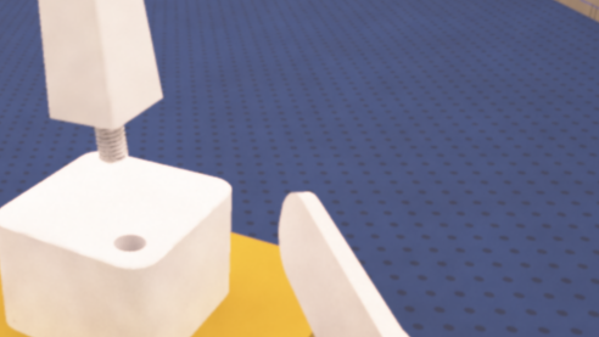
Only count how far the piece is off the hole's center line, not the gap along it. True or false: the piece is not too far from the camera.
False
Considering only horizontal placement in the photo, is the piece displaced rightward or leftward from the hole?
It's displaced leftward.
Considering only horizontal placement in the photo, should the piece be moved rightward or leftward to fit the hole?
It should be moved rightward.
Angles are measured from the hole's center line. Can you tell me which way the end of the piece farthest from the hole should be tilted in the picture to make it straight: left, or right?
Right
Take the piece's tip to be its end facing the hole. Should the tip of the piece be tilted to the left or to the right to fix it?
The tip should be tilted to the left.
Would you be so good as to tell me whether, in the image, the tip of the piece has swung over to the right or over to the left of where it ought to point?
It has swung 5° over to the right.
